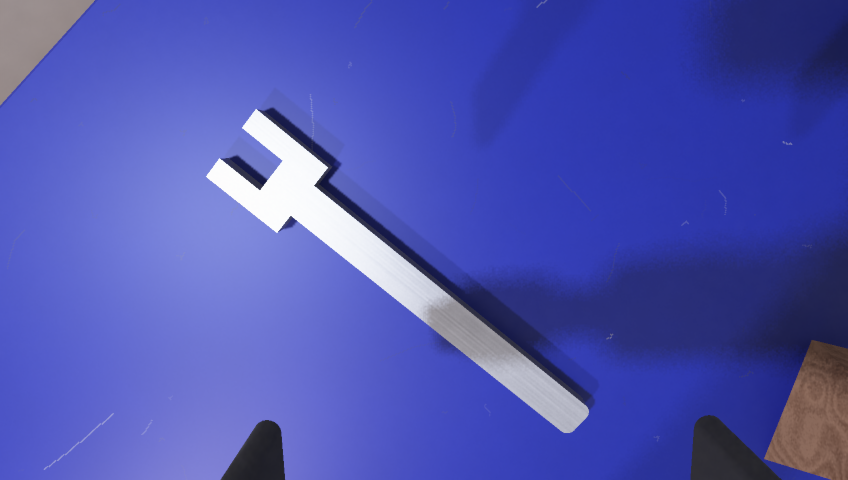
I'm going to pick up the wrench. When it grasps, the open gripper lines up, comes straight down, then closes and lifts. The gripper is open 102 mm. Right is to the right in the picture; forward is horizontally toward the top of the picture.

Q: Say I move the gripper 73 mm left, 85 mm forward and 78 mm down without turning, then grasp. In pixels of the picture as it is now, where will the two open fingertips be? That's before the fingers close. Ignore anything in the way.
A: [141, 129] and [411, 121]

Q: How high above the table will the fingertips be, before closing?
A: 12 mm

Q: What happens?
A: The fingers miss it, and close on air.

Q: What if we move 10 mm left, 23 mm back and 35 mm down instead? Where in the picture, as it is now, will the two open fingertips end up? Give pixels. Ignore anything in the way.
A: [288, 458] and [602, 455]

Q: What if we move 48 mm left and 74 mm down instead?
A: [217, 347] and [475, 343]
